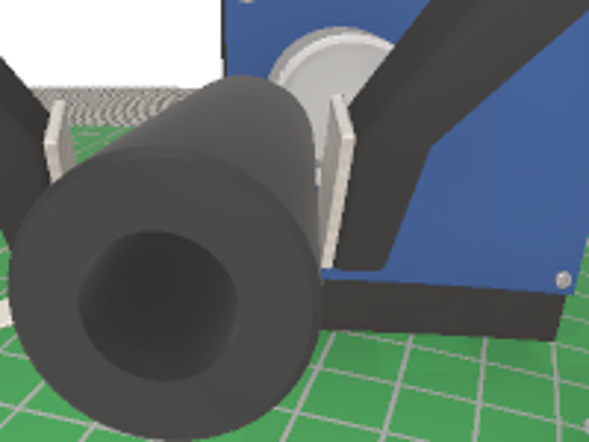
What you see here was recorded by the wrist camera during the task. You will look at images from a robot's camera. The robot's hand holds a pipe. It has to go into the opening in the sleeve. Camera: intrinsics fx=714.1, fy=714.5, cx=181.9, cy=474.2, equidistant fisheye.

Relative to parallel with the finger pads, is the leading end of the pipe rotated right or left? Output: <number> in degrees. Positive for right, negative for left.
8
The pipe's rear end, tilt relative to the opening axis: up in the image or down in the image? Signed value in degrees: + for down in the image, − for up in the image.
-5
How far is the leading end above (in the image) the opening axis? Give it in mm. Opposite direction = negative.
-7.0
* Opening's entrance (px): (354, 116)
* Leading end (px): (243, 143)
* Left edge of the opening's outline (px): (285, 111)
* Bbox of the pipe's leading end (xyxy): [174, 75, 313, 209]
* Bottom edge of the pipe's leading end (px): (240, 209)
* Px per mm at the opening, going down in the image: 3.9
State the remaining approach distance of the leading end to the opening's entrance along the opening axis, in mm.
Can't tell exactly from this far: probably 0 to 16 mm. A closer look would help.
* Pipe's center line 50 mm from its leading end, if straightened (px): (248, 214)
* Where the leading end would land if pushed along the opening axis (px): (243, 136)
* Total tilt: 8 degrees
